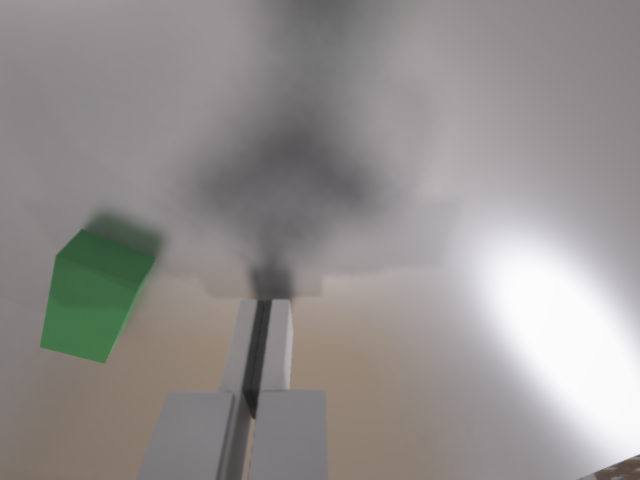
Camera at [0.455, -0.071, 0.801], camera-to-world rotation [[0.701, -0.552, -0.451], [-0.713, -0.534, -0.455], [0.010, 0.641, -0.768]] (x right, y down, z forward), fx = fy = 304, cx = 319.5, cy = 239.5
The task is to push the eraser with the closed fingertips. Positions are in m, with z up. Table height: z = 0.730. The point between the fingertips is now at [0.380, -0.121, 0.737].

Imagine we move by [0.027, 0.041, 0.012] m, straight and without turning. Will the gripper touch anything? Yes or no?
No

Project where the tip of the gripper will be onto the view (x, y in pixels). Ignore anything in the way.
[187, 230]

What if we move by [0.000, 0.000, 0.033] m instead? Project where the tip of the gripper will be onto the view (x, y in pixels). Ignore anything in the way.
[253, 419]

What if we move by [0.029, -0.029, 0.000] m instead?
[386, 316]
